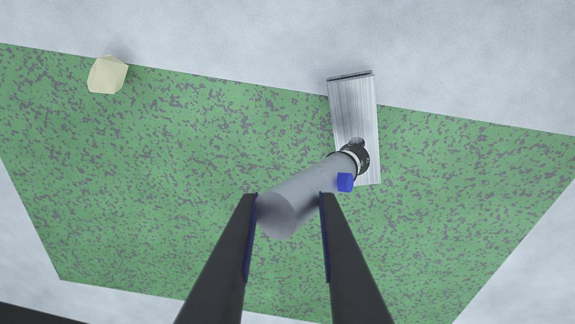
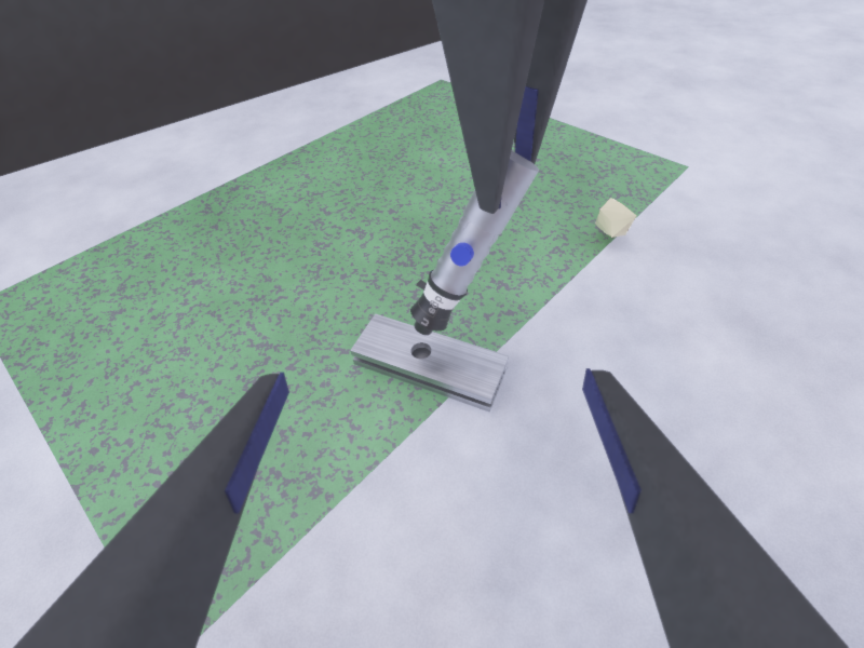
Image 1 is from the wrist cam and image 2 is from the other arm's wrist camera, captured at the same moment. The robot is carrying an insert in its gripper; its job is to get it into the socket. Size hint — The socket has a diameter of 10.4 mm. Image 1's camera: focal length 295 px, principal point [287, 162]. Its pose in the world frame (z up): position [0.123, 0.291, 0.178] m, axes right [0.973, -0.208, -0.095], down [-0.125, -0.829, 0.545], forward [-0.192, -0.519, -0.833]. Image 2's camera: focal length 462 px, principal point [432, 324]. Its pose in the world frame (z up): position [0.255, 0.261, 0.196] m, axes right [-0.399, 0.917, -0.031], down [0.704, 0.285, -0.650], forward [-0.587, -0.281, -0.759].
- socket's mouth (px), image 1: [356, 144]
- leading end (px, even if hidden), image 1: [357, 156]
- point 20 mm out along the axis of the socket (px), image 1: [360, 161]
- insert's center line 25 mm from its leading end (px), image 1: [341, 167]
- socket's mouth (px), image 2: [421, 350]
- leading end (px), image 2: [422, 329]
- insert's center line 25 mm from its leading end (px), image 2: [445, 287]
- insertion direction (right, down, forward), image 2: [0.03, 0.65, 0.76]
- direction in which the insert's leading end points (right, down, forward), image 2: [-0.42, 0.74, 0.52]
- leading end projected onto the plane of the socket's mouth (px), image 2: [424, 349]
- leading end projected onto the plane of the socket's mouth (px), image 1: [354, 142]

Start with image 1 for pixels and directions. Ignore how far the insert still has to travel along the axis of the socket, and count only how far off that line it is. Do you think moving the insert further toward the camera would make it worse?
Yes

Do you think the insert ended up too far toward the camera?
Yes

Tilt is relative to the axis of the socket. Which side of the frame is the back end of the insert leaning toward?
Left

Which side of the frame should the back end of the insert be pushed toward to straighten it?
Right

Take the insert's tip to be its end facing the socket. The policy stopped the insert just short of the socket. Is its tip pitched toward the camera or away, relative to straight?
Its tip is pitched away from the camera.

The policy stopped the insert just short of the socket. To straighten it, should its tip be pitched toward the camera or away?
Its tip should be pitched toward the camera.
